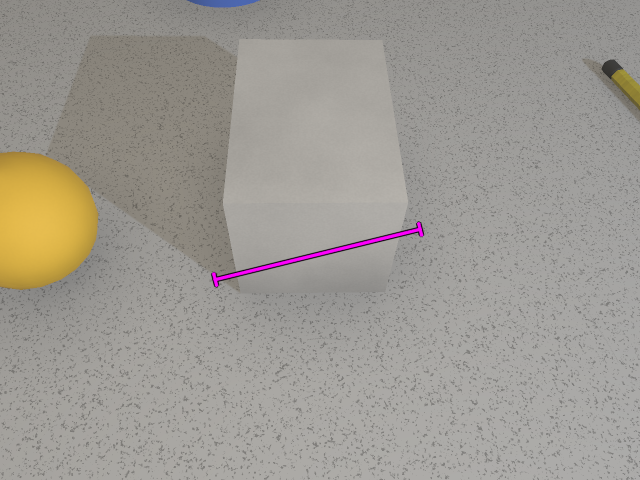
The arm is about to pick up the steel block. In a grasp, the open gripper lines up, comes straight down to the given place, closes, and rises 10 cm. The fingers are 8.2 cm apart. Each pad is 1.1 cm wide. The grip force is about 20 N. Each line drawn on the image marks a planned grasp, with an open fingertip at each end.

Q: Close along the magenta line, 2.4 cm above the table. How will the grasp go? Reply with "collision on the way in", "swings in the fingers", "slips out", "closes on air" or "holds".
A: slips out
